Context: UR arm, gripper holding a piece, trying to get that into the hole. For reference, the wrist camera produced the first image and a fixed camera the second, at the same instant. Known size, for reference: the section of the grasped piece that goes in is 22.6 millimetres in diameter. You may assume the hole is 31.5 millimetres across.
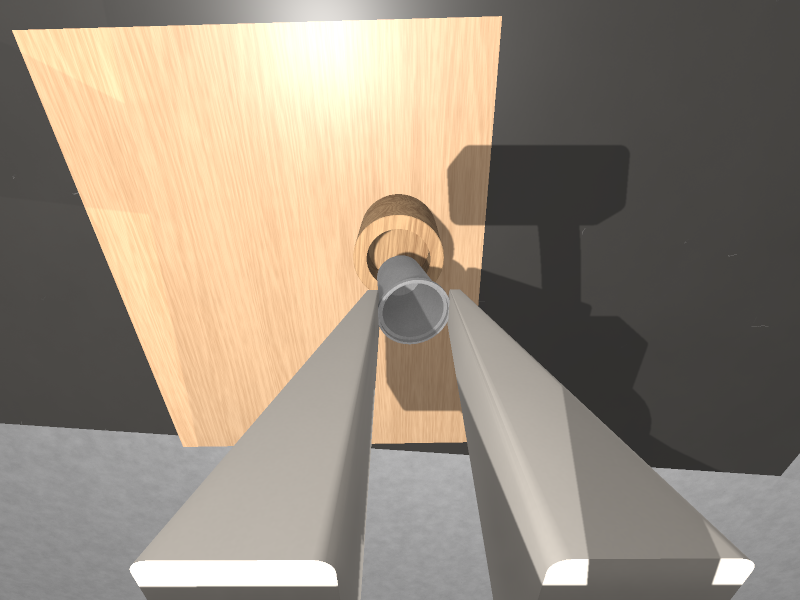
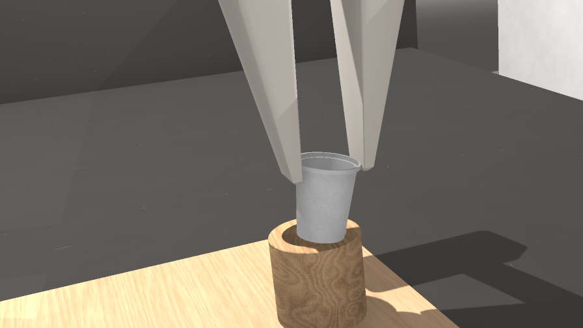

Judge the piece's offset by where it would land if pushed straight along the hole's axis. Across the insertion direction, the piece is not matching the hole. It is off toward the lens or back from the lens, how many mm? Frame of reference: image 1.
Back from the lens, 8.0 mm.
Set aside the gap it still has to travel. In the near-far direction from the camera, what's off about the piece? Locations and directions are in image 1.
It's too far from the camera.
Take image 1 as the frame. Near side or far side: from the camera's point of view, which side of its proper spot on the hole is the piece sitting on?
Far side
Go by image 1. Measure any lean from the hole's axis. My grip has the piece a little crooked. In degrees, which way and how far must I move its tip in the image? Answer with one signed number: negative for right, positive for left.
-10°
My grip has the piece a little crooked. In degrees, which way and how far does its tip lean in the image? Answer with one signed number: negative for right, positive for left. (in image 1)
10°
